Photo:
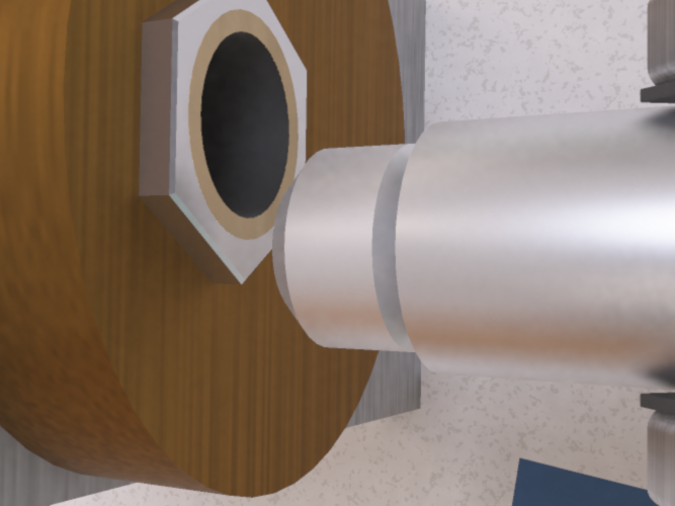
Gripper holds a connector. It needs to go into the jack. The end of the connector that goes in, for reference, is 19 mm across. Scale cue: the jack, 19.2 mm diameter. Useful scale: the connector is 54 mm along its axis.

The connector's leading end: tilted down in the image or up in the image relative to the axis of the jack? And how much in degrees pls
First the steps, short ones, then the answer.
Leading end at (305, 247)
30 mm back along its center line: (636, 247)
If it were straight, that would be at (639, 248)
The difference has a component of 1.7 px up in the image
At about 12.24 px/mm, that's 1.7 / 12.24 = 0.1 mm
Its rear end leans asin(0.1 / 30) = 0° that way
=> 0°
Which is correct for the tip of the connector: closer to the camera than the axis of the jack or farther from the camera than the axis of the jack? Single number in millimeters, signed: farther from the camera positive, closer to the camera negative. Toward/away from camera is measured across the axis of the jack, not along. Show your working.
Leading end at (305, 247), jack at (247, 125)
Gap along the axis ≈ 8.0 mm
Pushed straight in, it lands at (233, 247)
Its miss has a component of 17.4 px closer to the camera
Scale that way ≈ 4.73 px/mm
Offset = 17.4 / 4.73 = 3.7 mm
=> -3.7
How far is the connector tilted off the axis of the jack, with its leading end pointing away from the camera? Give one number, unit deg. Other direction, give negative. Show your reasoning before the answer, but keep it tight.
Leading end at (305, 247)
30 mm back along its center line: (636, 247)
If it were straight, that would be at (639, 248)
The difference has a component of 2.7 px closer to the camera
At about 2.33 px/mm, that's 2.7 / 2.33 = 1.2 mm
Its rear end leans asin(1.2 / 30) = 2° that way, so its leading end points farther from the camera
=> 2
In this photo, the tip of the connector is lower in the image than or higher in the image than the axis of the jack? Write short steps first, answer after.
Leading end at (305, 247), jack at (247, 125)
Gap along the axis ≈ 8.0 mm
Pushed straight in, it lands at (233, 247)
Its miss has a component of 121.7 px down in the image
Scale that way ≈ 9.83 px/mm
Offset = 121.7 / 9.83 = 12.4 mm
=> lower
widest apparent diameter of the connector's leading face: 136 px
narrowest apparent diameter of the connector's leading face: 63 px
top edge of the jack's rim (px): (245, 31)
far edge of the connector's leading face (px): (336, 243)
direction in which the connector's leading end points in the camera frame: [-0.82, 0.00, 0.58]
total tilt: 2°
